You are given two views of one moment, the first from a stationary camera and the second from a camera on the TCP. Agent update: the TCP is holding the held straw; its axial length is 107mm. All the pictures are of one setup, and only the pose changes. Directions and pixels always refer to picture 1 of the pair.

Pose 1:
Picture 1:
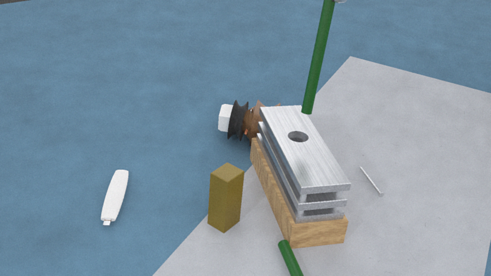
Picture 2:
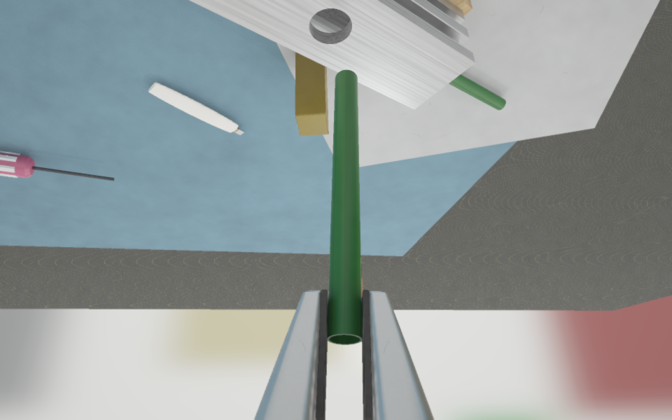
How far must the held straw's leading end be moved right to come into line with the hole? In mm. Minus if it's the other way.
-3.7
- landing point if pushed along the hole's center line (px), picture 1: (301, 139)

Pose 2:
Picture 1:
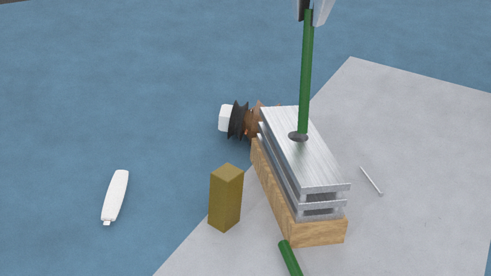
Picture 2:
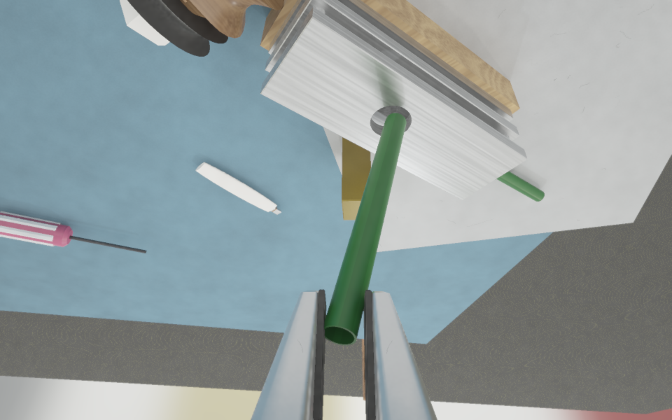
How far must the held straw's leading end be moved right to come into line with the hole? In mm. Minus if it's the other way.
-3.0
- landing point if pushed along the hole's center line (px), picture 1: (301, 136)
